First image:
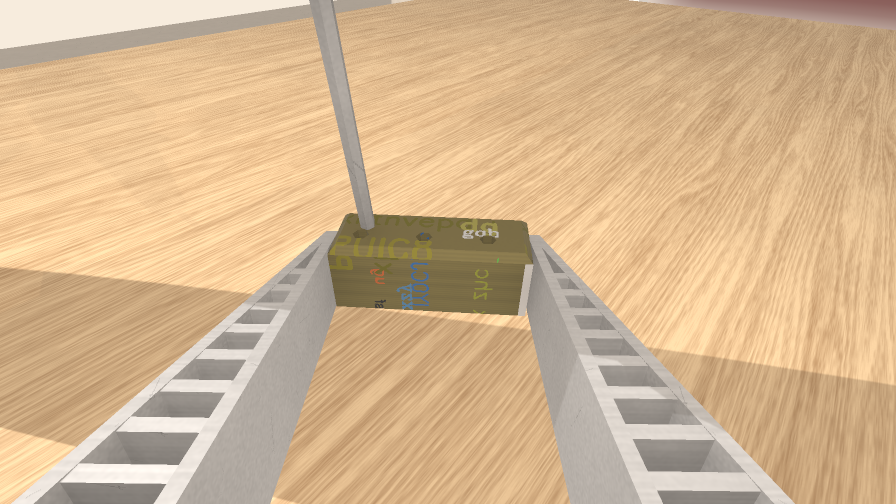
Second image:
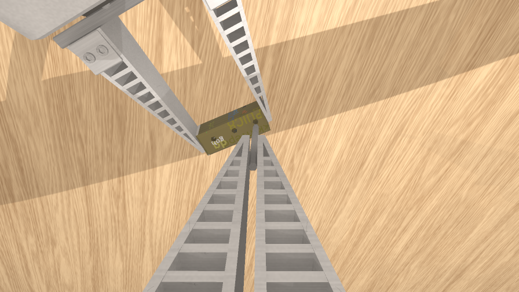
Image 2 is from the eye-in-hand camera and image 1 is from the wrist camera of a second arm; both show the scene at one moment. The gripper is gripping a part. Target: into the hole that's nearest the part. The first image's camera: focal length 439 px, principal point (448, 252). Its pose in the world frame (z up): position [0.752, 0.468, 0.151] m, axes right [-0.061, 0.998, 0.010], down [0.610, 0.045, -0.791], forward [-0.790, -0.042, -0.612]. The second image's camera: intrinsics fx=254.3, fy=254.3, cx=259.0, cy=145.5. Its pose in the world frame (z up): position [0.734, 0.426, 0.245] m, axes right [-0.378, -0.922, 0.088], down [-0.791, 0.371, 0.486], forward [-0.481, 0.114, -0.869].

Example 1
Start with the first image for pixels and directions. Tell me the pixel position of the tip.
(367, 225)
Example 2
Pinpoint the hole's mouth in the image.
(360, 234)
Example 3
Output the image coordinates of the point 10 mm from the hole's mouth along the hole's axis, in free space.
(356, 198)
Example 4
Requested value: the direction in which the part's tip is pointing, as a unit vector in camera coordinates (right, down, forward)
[0.00, 0.63, 0.77]
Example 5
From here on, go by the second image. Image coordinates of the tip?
(255, 126)
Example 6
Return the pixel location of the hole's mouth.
(255, 121)
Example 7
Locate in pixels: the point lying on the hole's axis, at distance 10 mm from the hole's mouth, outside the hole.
(256, 128)
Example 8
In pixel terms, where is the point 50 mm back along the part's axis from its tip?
(254, 149)
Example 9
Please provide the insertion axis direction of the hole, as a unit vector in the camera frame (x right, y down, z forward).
[-0.09, -0.50, 0.86]
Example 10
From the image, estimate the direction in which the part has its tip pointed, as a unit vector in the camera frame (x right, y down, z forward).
[0.00, -0.30, 0.96]
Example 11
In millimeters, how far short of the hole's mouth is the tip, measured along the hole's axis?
1 mm
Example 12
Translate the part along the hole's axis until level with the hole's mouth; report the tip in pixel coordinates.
(255, 126)
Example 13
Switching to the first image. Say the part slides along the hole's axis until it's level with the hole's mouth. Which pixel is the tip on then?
(368, 227)
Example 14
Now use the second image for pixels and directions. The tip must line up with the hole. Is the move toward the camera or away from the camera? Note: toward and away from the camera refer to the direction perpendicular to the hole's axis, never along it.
Toward
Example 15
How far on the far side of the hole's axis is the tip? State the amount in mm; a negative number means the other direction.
3
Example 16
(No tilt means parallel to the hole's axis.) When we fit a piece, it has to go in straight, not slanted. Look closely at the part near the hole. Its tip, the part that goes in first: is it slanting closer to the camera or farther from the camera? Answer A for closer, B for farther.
B
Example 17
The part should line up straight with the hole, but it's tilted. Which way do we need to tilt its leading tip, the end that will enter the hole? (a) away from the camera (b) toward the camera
b
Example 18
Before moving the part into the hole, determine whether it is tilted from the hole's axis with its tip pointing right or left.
Right
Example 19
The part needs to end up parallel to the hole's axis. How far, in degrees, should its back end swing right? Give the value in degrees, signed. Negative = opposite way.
3
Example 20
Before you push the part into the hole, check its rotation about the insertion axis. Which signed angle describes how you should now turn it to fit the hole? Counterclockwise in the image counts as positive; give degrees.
+23°
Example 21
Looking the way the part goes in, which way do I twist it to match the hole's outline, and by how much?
Counterclockwise, 23°
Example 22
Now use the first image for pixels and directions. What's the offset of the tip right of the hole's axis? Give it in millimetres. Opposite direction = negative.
2
